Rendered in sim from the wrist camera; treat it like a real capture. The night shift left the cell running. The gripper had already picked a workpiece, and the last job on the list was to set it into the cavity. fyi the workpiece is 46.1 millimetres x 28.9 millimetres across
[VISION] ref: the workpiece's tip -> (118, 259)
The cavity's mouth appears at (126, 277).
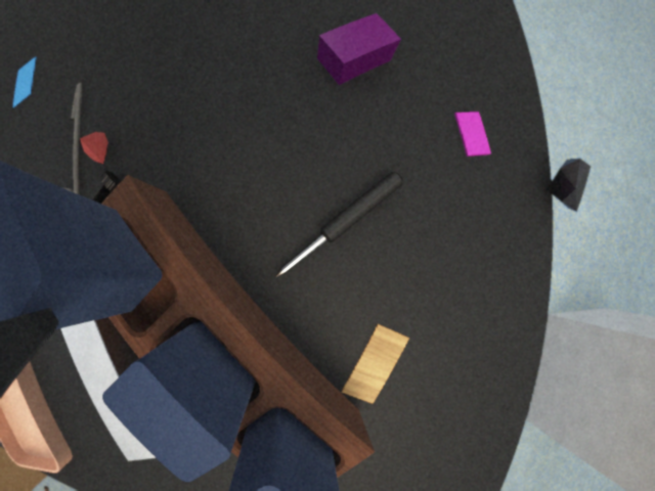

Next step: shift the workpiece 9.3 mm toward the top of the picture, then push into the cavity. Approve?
Not yet. That move goes the wrong way. Swing the workpiece's rear end 4° toward the bottom of the picture and 4° to the far side, pivoting on its tip. Twist it 2° clockwise, as seen from its rear end. Move the workpiece 9.3 mm toward the bottom of the picture. Then push it straight in.

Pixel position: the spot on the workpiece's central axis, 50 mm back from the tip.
(52, 253)

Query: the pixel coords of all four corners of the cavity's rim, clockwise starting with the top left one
(121, 214), (179, 296), (136, 339), (82, 260)

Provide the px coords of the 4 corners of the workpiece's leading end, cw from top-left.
(113, 206), (165, 275), (128, 315), (80, 245)

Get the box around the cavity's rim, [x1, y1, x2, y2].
[82, 214, 179, 339]

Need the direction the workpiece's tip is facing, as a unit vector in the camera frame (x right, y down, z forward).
[-0.14, 0.09, 0.99]

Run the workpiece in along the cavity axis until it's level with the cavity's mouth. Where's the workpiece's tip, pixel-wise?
(127, 259)

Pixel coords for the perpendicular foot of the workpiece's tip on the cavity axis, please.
(117, 279)

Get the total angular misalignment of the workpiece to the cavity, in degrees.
5°
